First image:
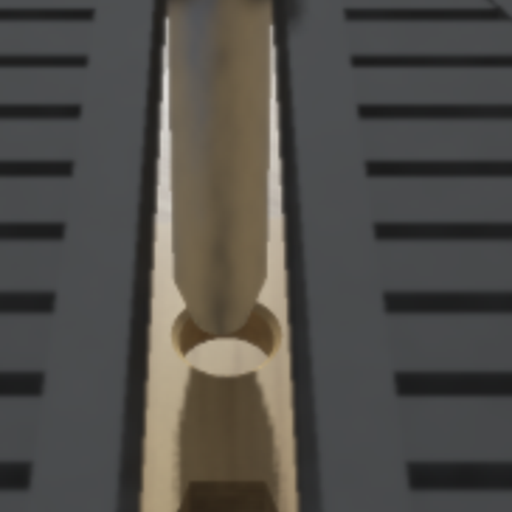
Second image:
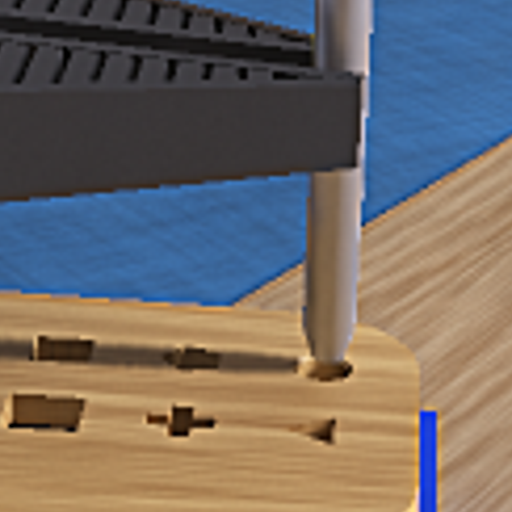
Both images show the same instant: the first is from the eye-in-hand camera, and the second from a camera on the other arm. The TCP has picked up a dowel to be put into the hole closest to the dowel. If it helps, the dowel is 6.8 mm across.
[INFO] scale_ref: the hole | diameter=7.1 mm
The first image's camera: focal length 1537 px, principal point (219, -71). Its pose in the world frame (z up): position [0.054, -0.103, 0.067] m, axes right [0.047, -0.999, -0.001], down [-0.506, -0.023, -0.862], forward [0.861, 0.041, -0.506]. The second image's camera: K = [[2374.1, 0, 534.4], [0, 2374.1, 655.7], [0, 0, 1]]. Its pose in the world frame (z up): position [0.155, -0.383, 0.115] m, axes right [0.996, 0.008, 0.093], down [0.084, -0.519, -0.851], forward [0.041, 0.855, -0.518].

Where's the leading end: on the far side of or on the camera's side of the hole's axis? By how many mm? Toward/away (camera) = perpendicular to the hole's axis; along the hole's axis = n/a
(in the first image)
Far side, 0.6 mm

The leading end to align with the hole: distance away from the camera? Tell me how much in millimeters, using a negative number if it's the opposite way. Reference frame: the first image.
-0.6

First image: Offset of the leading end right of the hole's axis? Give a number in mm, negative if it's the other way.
-0.5

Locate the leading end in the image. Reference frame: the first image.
(220, 313)

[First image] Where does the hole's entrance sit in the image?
(226, 334)

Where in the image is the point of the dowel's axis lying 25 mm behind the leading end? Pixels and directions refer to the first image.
(219, 32)

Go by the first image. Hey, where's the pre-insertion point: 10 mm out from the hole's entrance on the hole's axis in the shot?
(226, 230)

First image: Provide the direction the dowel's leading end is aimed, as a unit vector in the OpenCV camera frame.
[0.00, 0.86, 0.51]

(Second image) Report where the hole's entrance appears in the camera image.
(322, 367)

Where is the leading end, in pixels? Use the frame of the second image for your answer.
(327, 356)

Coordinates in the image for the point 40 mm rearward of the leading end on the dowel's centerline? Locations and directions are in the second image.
(341, 53)

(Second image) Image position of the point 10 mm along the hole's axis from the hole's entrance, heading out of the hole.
(325, 296)

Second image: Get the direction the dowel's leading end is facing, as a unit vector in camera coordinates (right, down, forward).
[-0.09, 0.85, 0.52]

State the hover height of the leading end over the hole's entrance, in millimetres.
1.4 mm

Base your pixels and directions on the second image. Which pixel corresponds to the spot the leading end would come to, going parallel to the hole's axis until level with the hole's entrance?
(327, 366)

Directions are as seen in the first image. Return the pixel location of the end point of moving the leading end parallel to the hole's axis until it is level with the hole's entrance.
(220, 327)
